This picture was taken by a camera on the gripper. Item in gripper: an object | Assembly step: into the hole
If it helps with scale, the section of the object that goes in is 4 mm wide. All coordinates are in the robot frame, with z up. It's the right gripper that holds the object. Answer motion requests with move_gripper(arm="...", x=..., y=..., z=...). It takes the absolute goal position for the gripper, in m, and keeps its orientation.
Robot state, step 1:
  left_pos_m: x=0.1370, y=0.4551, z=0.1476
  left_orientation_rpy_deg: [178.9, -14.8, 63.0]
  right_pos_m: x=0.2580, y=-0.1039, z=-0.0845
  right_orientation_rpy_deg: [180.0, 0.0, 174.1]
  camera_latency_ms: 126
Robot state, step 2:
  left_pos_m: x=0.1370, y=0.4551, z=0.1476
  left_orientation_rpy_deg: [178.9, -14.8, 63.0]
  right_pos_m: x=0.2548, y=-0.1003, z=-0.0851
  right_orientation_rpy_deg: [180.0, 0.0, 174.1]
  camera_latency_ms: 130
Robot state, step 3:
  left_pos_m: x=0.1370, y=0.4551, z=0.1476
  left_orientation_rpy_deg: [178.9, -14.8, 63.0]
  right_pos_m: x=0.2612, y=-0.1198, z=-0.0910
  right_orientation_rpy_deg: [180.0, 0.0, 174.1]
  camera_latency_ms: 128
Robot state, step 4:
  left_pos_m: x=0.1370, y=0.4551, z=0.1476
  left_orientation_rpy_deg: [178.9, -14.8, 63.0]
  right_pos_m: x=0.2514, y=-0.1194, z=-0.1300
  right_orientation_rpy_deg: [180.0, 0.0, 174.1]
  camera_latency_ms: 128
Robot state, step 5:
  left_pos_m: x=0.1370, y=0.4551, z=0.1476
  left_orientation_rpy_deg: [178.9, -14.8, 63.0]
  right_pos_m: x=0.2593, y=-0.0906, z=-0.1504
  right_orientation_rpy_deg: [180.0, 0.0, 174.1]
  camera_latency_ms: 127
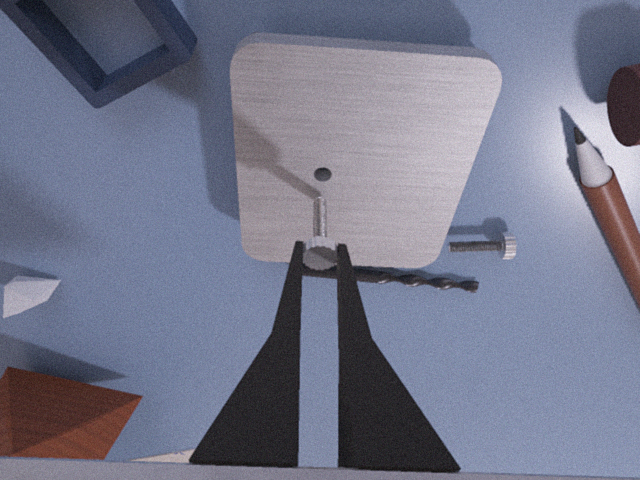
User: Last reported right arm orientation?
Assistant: [180.0, 0.0, 174.1]
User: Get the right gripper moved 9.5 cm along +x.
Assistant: move_gripper(arm="right", x=0.3543, y=-0.0906, z=-0.1504)
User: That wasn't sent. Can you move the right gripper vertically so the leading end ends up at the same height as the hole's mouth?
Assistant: move_gripper(arm="right", x=0.2593, y=-0.0906, z=-0.1521)
